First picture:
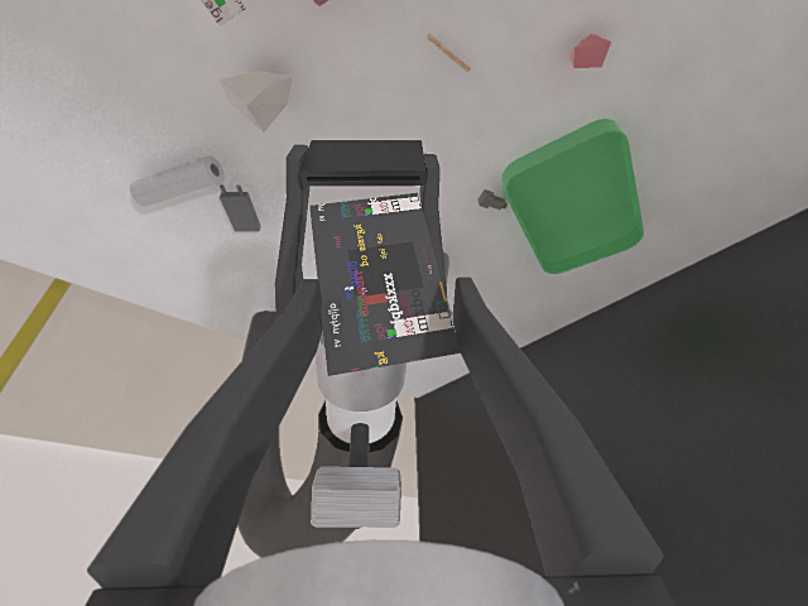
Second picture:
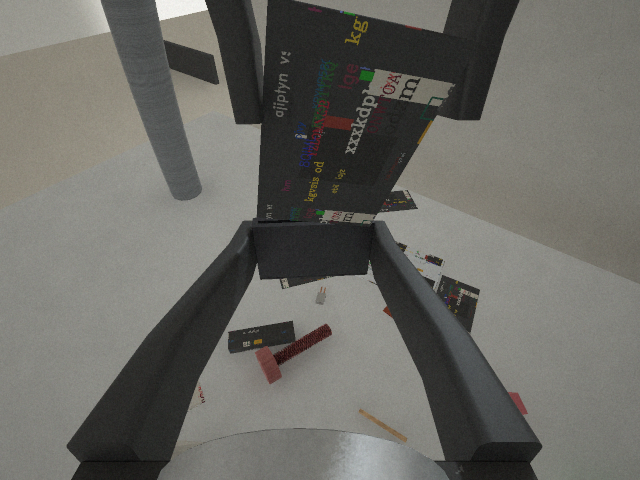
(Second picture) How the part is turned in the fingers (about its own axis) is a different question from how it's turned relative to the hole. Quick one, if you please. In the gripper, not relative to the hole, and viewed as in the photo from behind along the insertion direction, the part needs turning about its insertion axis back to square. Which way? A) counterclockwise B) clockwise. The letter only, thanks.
A
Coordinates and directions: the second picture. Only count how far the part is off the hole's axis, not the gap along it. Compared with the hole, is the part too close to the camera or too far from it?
Too close
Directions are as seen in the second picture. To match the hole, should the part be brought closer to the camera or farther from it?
Farther
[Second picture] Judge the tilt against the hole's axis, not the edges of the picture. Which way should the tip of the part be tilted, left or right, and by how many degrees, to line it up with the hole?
Right, 11 degrees
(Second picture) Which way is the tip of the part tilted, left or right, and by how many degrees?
Left, 11 degrees
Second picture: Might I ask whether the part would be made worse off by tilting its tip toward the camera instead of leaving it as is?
No
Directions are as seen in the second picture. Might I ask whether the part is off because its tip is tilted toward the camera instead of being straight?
No
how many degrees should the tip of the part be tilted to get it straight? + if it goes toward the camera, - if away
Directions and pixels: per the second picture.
+19°
